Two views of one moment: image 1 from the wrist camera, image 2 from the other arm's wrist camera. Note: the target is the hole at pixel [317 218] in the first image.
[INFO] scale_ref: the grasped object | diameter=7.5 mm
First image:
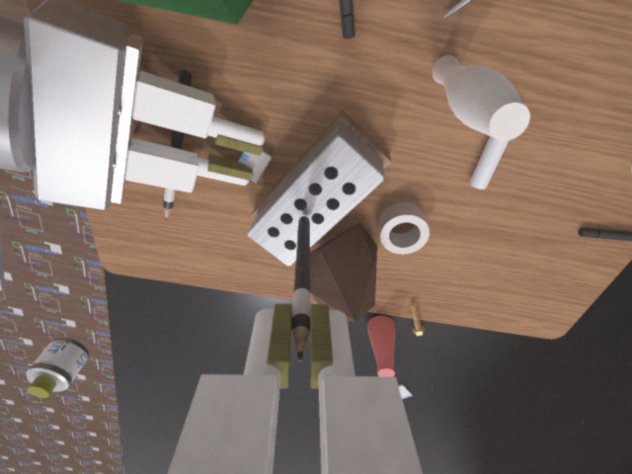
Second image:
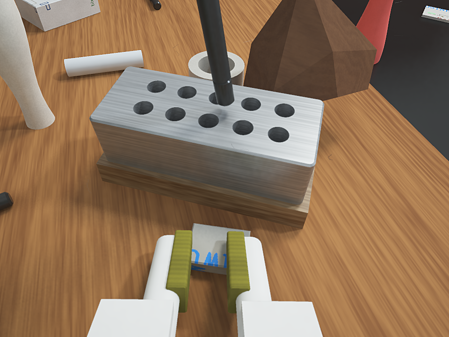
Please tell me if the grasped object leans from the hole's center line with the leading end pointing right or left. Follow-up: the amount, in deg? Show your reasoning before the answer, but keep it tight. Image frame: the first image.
Leading end at (304, 220)
50 mm back along its center line: (302, 259)
If it were straight, that would be at (289, 267)
The difference has a component of 11.2 px right
At about 1.91 px/mm, that's 11.2 / 1.91 = 5.9 mm
Its tail end leans asin(5.9 / 50) = 7° that way, so its leading end points left
Answer: Left, 7°
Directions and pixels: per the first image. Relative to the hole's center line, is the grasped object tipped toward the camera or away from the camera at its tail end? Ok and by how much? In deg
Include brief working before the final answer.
Leading end at (304, 220)
50 mm back along its center line: (302, 259)
If it were straight, that would be at (289, 267)
The difference has a component of 9.8 px toward the camera
At about 1.51 px/mm, that's 9.8 / 1.51 = 6.5 mm
Its tail end leans asin(6.5 / 50) = 7° that way, so its leading end points away from the camera
Answer: Toward, 7°
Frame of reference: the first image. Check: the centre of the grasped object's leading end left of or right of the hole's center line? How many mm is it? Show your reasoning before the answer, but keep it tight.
Leading end at (304, 220), hole at (317, 218)
Gap along the axis ≈ 4.2 mm
Pushed straight in, it lands at (305, 217)
Its miss has a component of 12.5 px left
Scale that way ≈ 1.52 px/mm
Offset = 12.5 / 1.52 = 8.2 mm
Answer: Left, 8.2 mm
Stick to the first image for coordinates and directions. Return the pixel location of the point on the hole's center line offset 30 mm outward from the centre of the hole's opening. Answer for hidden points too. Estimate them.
(311, 243)
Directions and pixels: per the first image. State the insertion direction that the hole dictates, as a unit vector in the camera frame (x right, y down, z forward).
[0.13, -0.54, 0.83]
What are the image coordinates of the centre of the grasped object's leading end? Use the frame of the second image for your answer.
(226, 102)
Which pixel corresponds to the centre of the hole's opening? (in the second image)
(218, 98)
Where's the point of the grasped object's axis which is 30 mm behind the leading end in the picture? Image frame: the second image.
(213, 33)
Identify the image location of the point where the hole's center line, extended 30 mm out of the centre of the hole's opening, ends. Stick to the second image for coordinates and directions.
(217, 35)
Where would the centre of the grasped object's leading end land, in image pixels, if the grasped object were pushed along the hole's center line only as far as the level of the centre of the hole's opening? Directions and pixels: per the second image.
(226, 109)
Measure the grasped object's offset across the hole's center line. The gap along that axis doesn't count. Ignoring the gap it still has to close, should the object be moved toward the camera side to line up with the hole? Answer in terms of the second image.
No
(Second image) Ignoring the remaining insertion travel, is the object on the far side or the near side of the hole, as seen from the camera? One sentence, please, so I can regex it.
It is on the near side.
